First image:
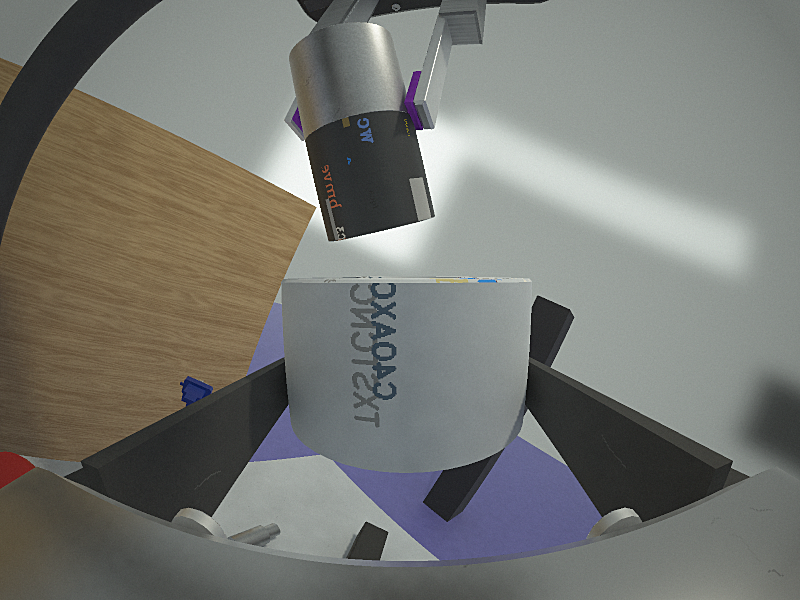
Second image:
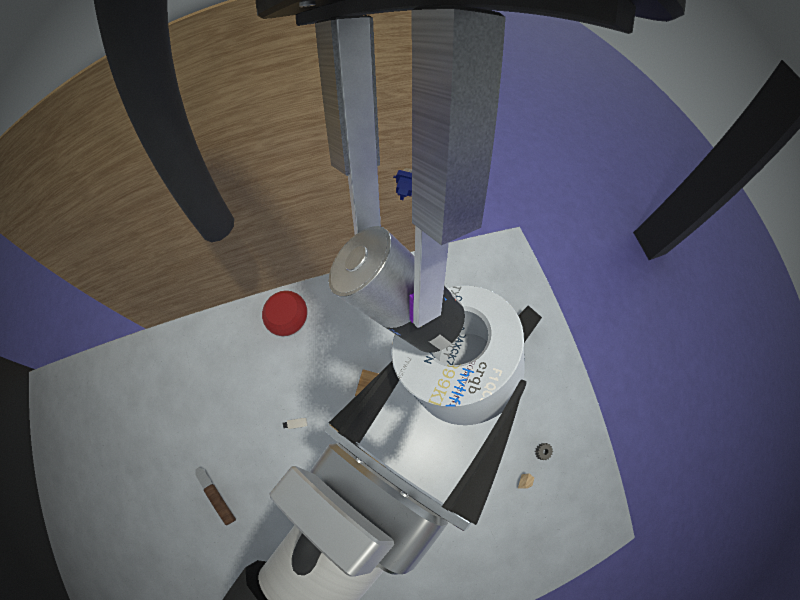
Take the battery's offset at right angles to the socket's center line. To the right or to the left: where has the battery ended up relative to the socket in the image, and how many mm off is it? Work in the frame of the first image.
To the left, 6.9 mm
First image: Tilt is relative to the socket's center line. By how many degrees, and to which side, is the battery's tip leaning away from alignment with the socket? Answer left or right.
13 degrees, right
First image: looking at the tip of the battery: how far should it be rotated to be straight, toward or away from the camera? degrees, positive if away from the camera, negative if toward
-10°
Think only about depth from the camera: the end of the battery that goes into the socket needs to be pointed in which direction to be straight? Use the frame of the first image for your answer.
Toward the camera
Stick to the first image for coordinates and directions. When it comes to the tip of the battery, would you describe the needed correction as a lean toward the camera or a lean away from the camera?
Toward
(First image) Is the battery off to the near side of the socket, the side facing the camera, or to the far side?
near
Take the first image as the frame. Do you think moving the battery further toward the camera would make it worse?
Yes
